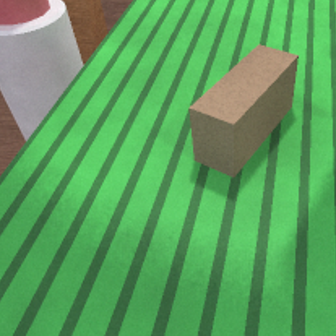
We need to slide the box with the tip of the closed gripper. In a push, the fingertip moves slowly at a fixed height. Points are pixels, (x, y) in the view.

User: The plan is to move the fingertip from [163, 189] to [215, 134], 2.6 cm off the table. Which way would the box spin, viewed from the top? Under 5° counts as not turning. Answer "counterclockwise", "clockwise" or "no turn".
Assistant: no turn
